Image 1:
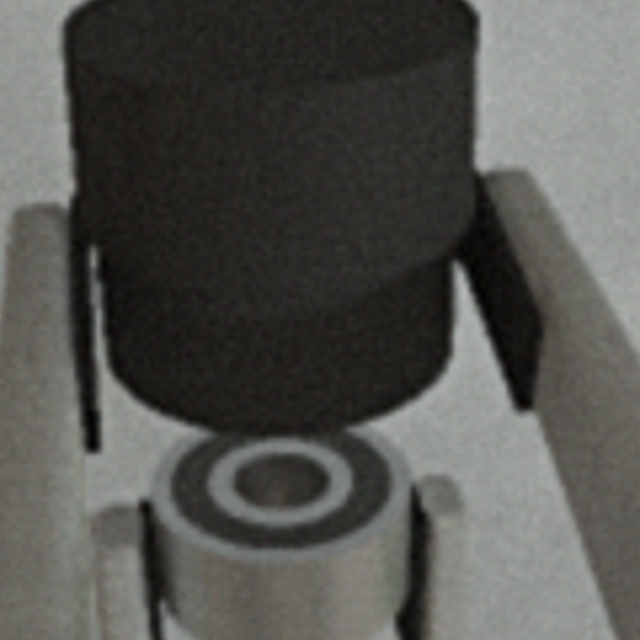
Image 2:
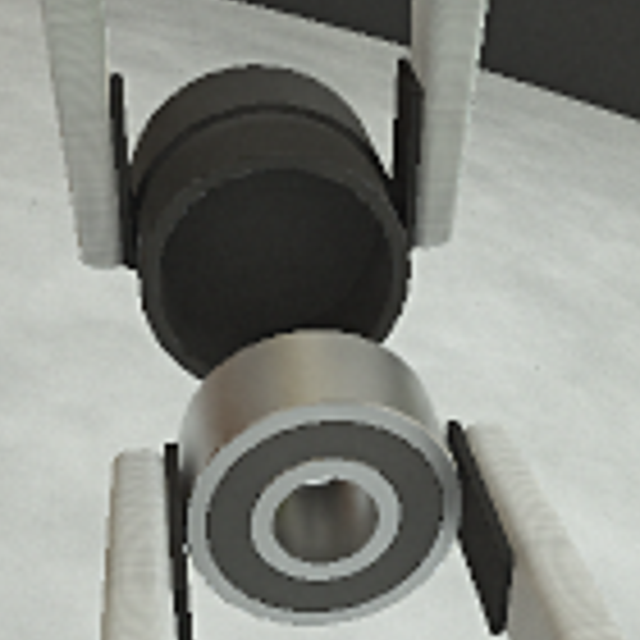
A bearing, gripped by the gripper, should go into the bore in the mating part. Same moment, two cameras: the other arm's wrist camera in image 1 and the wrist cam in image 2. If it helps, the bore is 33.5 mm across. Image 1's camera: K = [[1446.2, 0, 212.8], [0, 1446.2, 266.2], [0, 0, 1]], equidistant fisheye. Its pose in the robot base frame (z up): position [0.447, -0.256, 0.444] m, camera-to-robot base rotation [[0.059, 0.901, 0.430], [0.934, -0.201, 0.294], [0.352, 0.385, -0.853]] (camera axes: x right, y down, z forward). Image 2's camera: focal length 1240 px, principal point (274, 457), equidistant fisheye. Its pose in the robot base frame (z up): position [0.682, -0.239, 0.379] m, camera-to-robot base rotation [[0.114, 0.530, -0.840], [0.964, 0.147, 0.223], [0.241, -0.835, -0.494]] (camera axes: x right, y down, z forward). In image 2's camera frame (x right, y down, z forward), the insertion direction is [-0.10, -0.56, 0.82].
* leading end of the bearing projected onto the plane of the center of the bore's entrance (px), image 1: (276, 296)
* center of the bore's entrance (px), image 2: (276, 281)
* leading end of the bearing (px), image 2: (308, 445)

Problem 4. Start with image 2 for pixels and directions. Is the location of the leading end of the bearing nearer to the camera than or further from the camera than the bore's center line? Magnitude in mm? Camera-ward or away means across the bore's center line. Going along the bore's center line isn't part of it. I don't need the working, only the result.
further, 10.1 mm
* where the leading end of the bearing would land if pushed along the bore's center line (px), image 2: (284, 343)
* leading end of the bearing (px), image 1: (281, 480)
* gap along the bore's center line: 26.6 mm
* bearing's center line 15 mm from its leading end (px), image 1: (283, 571)
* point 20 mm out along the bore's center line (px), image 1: (282, 486)
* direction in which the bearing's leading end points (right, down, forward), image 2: [-0.10, -0.56, 0.82]

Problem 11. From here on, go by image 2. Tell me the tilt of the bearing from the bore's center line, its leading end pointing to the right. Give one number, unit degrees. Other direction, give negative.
0
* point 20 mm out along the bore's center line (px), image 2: (293, 351)
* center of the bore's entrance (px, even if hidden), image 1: (279, 340)
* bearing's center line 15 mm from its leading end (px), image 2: (324, 516)
